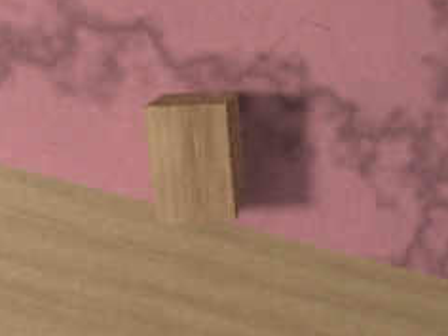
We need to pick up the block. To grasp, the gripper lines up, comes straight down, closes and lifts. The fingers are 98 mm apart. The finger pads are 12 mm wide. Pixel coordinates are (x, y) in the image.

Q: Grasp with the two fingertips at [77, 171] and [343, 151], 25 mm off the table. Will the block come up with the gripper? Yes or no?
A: Yes
